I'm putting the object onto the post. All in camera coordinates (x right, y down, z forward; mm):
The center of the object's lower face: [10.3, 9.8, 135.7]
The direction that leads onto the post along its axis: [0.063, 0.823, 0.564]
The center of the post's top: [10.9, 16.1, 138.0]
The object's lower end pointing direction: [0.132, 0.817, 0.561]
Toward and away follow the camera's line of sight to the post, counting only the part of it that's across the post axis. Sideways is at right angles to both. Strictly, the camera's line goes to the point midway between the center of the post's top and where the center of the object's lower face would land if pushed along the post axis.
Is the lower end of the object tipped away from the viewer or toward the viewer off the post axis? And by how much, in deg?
0 degrees
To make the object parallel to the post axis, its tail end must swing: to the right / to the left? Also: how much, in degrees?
4 degrees right
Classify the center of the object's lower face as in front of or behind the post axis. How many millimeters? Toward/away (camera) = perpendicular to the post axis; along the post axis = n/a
1.6 mm behind
